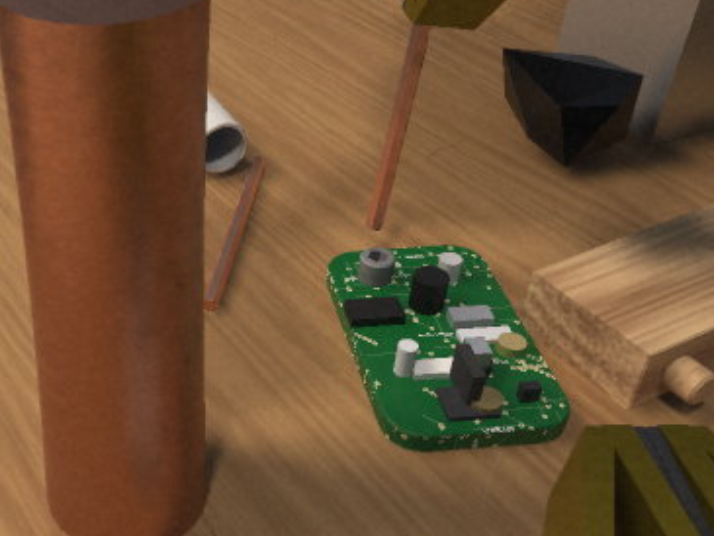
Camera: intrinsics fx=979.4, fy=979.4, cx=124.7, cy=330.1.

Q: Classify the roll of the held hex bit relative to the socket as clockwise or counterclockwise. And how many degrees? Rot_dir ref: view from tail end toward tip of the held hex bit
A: Hard to tell from this view: somewhere between 38° clockwise and 8° counterclockwise. A closer look or another angle would help.
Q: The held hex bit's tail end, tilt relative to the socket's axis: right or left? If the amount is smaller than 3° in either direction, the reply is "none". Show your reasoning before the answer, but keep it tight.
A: Tip at (373, 227)
30 mm back along its center line: (408, 83)
If it were straight, that would be at (394, 92)
The difference has a component of 12.6 px right
At about 5.5 px/mm, that's 12.6 / 5.5 = 2.3 mm
Its tail end leans asin(2.3 / 30) = 4° that way, so its tip points left
Answer: right
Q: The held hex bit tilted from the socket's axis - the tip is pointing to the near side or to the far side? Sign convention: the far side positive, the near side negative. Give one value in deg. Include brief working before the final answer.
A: If it were straight, the held hex bit would be seen about 57° from end-on
It's seen about 67° from end-on
Its tail end leans 67 - 57 = 10° to the far side, so its tip points to the near side
Answer: -10
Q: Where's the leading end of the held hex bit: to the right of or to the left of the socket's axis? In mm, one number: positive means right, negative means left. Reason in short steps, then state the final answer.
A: Tip at (373, 227), socket at (378, 256)
Gap along the axis ≈ 7.6 mm
Pushed straight in, it lands at (369, 257)
Its miss has a component of 8.6 px left
Scale that way ≈ 4.89 px/mm
Offset = 8.6 / 4.89 = 1.8 mm
Answer: -1.8
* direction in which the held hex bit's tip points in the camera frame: [-0.09, 0.85, 0.52]
